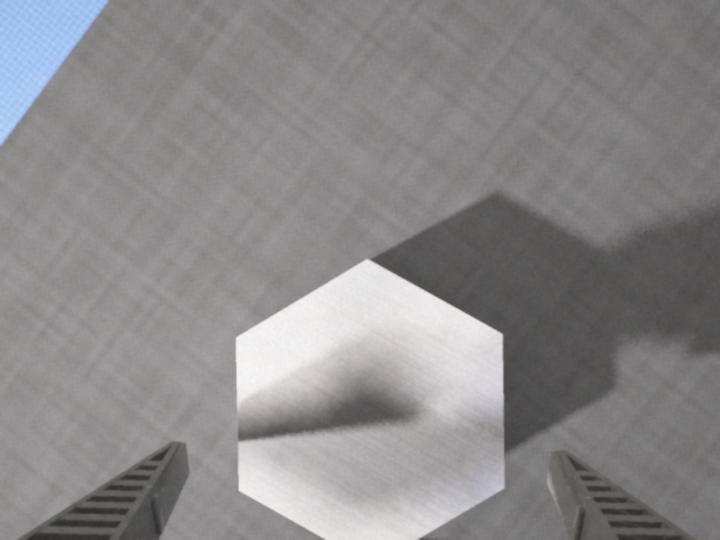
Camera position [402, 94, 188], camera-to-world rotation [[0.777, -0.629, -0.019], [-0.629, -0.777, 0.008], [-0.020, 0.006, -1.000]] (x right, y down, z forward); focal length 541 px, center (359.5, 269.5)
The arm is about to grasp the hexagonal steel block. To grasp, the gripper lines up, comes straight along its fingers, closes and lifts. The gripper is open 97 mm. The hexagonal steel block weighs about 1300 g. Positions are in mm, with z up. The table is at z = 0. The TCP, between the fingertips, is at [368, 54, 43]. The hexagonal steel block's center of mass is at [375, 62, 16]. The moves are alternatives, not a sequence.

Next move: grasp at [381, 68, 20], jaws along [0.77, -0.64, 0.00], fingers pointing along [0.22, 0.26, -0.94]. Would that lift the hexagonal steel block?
Yes

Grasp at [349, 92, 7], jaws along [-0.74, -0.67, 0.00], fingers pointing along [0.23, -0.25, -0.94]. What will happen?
It slips out as the fingers close.

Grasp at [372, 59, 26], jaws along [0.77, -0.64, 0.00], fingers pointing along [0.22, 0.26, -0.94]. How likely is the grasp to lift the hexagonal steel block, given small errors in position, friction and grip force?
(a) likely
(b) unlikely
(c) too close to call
a
